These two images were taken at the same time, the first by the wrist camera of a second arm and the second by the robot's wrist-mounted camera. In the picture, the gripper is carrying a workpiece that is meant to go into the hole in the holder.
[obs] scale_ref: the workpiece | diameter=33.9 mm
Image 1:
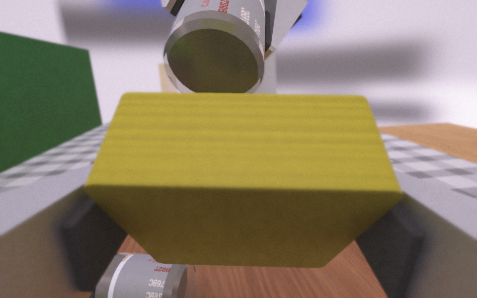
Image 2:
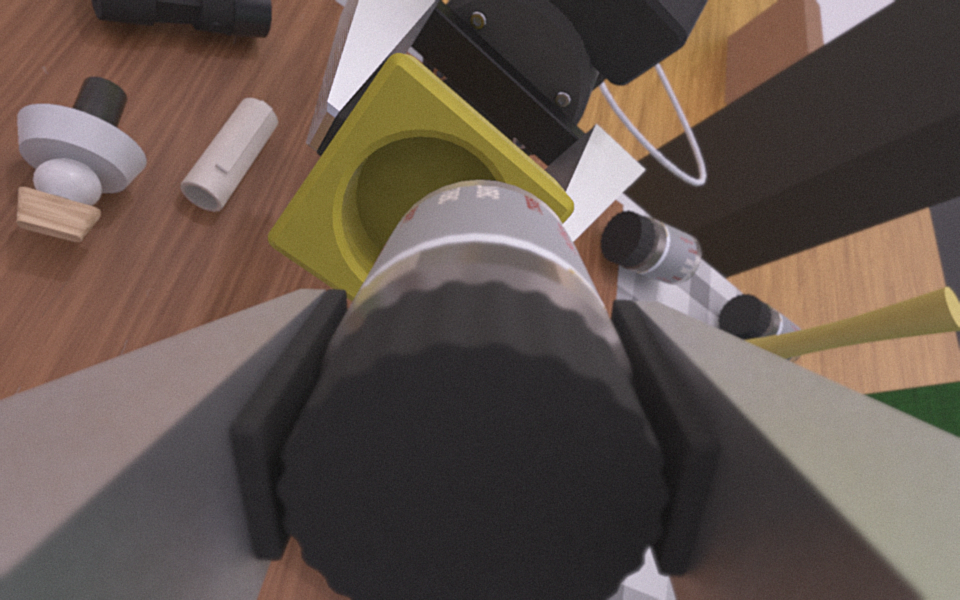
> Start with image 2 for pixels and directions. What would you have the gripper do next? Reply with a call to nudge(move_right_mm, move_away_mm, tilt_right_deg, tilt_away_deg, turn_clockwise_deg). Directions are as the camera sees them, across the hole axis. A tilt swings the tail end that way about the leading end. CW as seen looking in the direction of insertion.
nudge(-11.7, -0.3, 3, 0, 0)
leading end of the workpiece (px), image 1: [213, 72]
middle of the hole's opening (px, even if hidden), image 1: [240, 155]
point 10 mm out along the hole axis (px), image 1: [241, 129]
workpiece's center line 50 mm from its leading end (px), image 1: [227, 4]
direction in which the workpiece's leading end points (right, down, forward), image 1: [-0.07, 0.79, -0.61]
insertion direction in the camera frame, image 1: [-0.03, 0.81, -0.58]
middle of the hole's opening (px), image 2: [424, 224]
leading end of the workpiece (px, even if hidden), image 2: [480, 272]
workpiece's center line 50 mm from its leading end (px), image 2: [473, 460]
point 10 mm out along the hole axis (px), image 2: [421, 237]
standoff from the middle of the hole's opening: 28.8 mm
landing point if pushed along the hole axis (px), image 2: [475, 228]
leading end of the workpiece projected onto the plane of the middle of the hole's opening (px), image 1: [204, 141]
